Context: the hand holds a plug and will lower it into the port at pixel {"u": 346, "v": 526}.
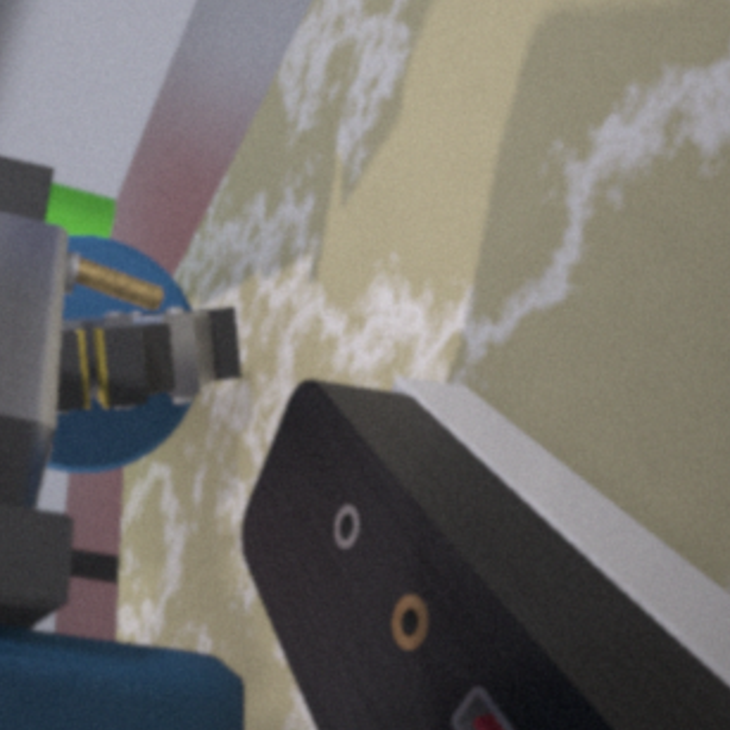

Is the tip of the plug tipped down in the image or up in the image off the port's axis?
Down

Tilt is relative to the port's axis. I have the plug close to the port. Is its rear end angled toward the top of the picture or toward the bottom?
Top

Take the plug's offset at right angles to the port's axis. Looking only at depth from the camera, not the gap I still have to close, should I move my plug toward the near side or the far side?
Toward the near side.

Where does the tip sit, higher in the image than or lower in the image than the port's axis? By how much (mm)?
30 mm higher
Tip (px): (160,300)
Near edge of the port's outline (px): (353,529)
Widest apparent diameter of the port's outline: 28 px
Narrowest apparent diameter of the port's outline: 15 px
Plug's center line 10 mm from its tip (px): (100,278)
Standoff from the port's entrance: 30 mm
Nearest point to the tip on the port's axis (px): (146,505)
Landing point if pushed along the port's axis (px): (329,336)
